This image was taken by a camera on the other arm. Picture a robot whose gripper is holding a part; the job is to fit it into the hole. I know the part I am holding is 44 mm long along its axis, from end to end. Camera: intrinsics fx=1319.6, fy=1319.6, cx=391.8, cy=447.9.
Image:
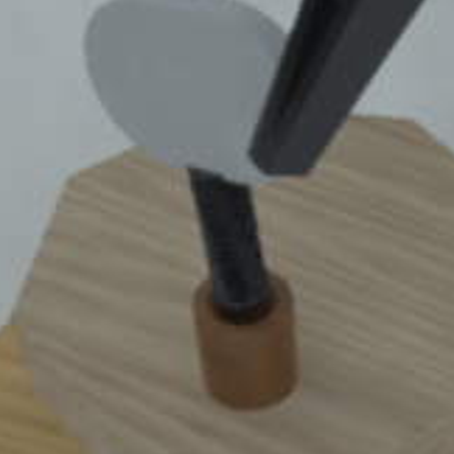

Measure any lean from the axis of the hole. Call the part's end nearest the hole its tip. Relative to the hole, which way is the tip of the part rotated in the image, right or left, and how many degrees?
Right, 4 degrees
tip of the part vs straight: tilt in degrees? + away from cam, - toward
-8°
